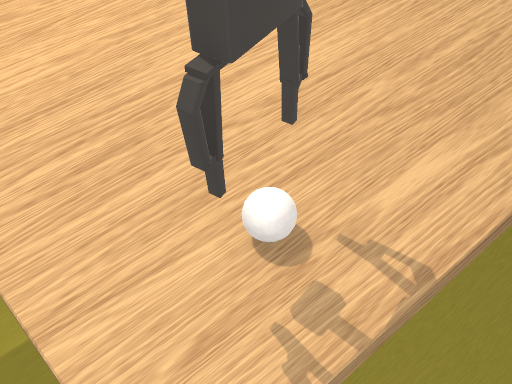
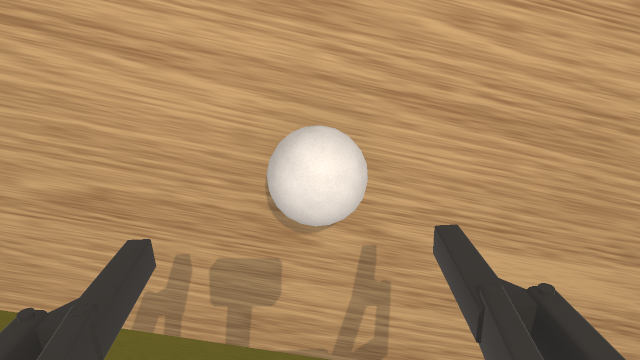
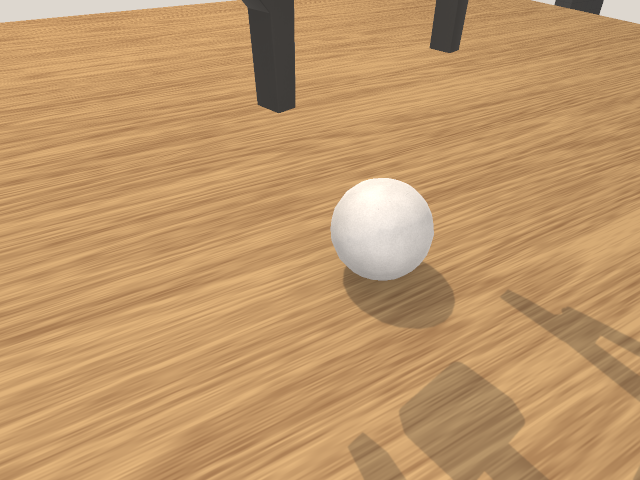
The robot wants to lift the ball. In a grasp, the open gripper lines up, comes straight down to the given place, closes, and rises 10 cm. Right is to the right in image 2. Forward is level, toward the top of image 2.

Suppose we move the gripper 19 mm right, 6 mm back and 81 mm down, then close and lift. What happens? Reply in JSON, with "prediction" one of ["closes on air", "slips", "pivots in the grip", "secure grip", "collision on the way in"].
{"prediction": "secure grip"}
